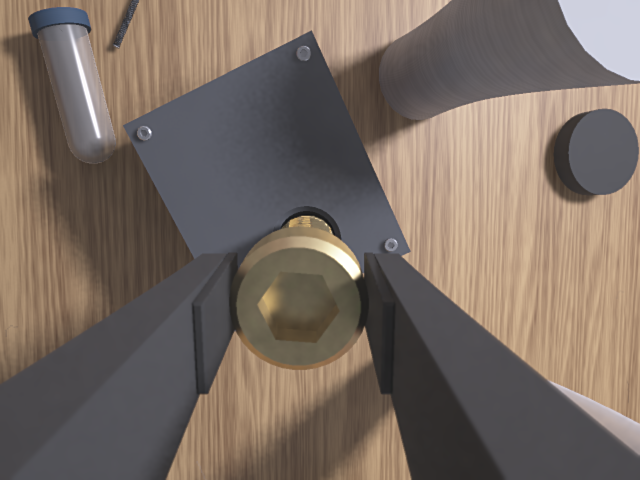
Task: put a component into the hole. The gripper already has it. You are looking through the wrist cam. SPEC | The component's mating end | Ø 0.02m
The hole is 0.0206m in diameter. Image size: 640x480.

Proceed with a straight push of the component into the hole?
Yes. It's lined up and straight, so slide it straight in.
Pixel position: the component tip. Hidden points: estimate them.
(306, 243)
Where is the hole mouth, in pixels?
(306, 240)
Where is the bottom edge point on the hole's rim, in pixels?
(306, 268)
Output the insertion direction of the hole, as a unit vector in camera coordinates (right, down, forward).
[0.00, -0.21, 0.98]
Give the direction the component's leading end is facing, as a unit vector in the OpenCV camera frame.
[0.00, -0.20, 0.98]
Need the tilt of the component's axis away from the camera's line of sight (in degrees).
12
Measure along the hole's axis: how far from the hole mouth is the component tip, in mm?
Can't tell exactly from nearly end-on: roughly 0 to 6 mm. A look from the side would settle it.
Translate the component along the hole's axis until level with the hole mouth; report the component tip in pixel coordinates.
(306, 241)
